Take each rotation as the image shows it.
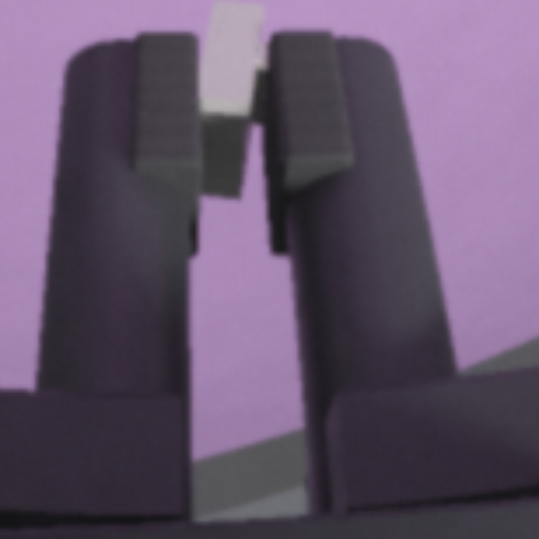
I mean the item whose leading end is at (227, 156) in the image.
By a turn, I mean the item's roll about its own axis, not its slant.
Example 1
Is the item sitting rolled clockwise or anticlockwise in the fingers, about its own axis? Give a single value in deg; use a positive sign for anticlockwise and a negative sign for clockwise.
-10
